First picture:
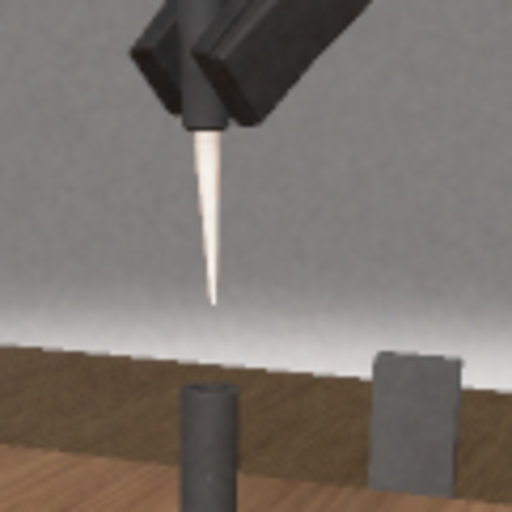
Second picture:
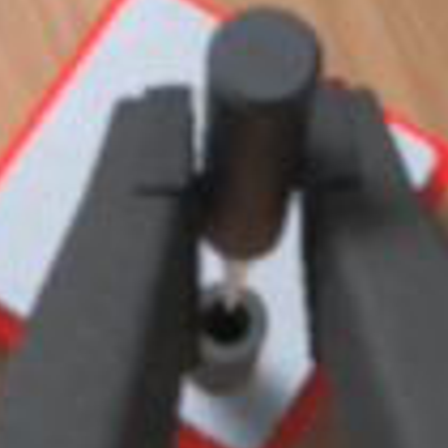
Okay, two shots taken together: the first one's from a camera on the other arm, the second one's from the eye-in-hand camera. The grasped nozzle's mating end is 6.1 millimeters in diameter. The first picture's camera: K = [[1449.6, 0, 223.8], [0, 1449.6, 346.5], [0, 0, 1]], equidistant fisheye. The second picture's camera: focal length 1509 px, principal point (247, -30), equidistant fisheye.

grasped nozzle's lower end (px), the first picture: (213, 304)
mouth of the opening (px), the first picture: (210, 387)
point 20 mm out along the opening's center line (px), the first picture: (211, 302)
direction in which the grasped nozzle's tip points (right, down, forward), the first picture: [0.04, 0.97, 0.23]
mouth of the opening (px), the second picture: (226, 321)
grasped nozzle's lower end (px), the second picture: (230, 304)
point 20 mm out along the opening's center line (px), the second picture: (230, 299)
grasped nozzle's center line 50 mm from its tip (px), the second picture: (245, 197)
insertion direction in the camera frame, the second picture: [-0.04, 0.39, 0.92]
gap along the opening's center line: 1.93 cm
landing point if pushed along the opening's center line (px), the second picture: (226, 325)
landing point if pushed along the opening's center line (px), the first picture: (212, 387)
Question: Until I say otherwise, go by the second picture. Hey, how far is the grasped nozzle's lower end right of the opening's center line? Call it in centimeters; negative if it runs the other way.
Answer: 0.00
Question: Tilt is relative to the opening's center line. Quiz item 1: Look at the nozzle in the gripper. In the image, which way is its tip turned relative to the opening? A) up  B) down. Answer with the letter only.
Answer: B
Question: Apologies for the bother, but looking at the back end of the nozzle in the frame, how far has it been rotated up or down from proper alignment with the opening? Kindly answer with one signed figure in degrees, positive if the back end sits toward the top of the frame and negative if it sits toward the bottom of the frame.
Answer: +4°
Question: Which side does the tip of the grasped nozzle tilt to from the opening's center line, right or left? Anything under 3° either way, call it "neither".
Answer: neither
